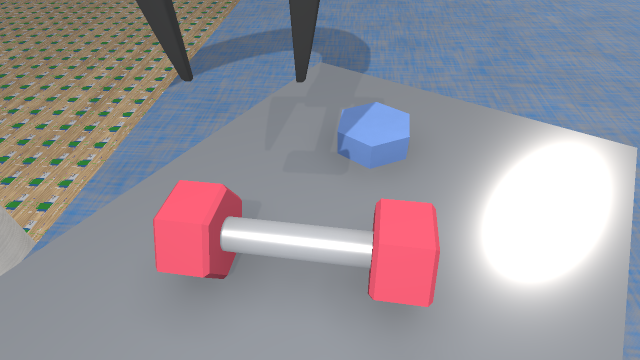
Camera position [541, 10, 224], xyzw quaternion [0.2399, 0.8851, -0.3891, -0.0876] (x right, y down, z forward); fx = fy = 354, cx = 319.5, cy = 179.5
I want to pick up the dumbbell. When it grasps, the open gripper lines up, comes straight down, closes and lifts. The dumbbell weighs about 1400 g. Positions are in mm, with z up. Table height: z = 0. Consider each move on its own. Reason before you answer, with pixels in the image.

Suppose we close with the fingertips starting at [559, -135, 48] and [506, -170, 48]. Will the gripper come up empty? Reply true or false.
Open fingertips: [179, 266] and [244, 195]
Their height above the table: 48 mm
Way in: clear.
The fingers overlap it by 13 mm from their tips.
They meet a corner or a slope.
That's too steep for friction to hold.
Answer: true

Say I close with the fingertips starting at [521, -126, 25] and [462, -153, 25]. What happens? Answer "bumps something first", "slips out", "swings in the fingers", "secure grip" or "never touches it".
Open fingertips: [253, 270] and [312, 210]
Their height above the table: 25 mm
Way in: clear.
The fingers overlap it by 18 mm from their tips.
Width at the pads: 28 mm
Once gripped, the pads press on it about 25° from head-on.
Weight: about 1400 g
Center of mass: [297, 241], 13 mm horizontally from the middle of where it's gripped
That's more twist than the pads can resist.
Answer: swings in the fingers
